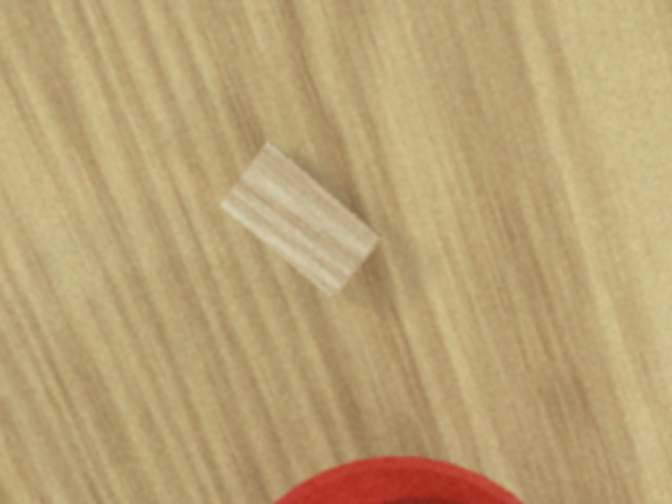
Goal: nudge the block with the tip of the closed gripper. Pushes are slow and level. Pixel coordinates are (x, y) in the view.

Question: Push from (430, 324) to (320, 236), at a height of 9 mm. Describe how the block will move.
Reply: It slides along with almost no turn.

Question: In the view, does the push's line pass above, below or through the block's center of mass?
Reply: Through it

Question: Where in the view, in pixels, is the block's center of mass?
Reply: (303, 221)

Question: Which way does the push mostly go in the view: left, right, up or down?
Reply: left
